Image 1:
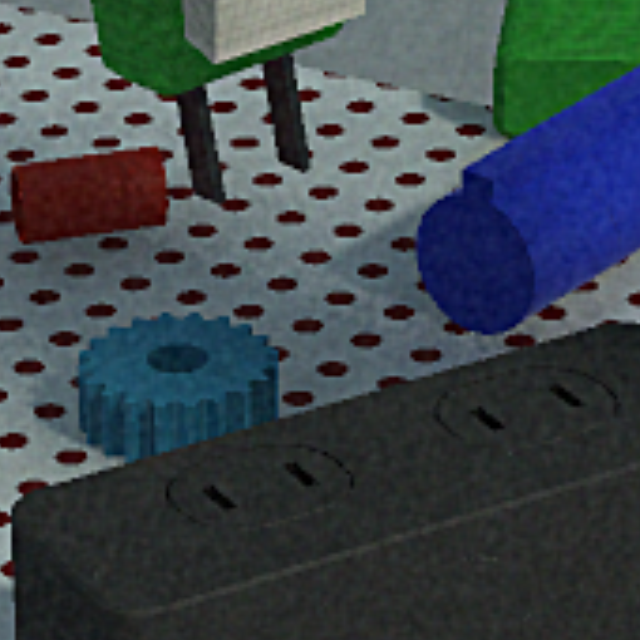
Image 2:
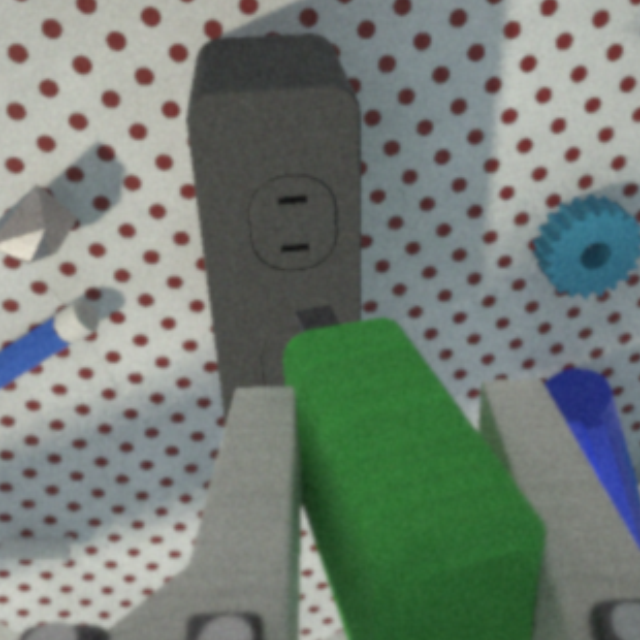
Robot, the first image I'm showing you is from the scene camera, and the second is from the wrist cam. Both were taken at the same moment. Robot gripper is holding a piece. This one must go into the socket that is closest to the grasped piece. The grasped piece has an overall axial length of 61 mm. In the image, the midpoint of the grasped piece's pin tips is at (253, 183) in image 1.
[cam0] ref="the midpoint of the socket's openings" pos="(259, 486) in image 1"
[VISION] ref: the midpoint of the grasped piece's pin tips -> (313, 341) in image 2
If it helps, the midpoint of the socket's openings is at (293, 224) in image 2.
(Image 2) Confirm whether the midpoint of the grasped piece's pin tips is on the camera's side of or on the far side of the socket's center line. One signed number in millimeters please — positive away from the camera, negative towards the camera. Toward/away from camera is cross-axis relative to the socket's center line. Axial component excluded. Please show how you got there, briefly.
Image 2: tip at (313, 341), socket at (293, 224)
Image 1: tip at (253, 183), socket at (259, 486)
Let g be the gap along the axis, d the offset away from image 2's camera, and s the offset to the right in image 2
s ≈ 0.3 mm
In image 2 it looks 21.1 mm out along the axis: 0.48 g + 0.88 d = 21.1
In image 1 it looks 39.0 mm out along the axis: 0.87 g + 0.28 d + 0.41 s = 39.0
Solving: g = 44.8 mm, d = -0.5 mm
Answer: -0.5
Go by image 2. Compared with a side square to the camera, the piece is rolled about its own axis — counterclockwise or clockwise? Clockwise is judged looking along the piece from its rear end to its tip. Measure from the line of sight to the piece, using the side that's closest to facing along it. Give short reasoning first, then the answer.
Across its tip, its midline runs from (296, 345) to (330, 338)
Square to the camera, that would run from (297, 350) to (329, 333)
So it's rolled about 19° clockwise
Answer: Clockwise
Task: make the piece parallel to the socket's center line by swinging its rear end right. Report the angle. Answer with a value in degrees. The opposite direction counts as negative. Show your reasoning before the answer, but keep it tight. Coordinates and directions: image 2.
Tip at (313, 341)
50 mm back along its center line: (426, 567)
If it were straight, that would be at (355, 609)
The difference has a component of 75.8 px right
At about 8.66 px/mm, that's 75.8 / 8.66 = 8.8 mm
Its rear end leans asin(8.8 / 50) = 10° that way, so its tip points left
Answer: -10
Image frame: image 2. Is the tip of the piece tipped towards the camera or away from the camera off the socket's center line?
Away
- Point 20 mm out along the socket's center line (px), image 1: (259, 354)
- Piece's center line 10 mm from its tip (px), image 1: (239, 109)
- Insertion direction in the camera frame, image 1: [0.07, 0.78, 0.62]
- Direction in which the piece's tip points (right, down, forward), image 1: [0.22, 0.83, 0.51]
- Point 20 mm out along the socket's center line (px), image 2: (300, 270)
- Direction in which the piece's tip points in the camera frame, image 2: [-0.28, -0.38, 0.88]
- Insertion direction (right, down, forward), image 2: [-0.12, -0.48, 0.87]
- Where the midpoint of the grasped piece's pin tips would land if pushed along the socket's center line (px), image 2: (294, 221)
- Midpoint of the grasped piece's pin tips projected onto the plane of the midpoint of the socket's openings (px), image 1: (254, 486)
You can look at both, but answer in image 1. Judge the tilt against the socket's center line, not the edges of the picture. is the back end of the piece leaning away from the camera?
yes
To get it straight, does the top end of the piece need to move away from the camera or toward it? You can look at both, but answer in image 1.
Toward
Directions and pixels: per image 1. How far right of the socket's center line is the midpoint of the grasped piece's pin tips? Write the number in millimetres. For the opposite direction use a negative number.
-0.7
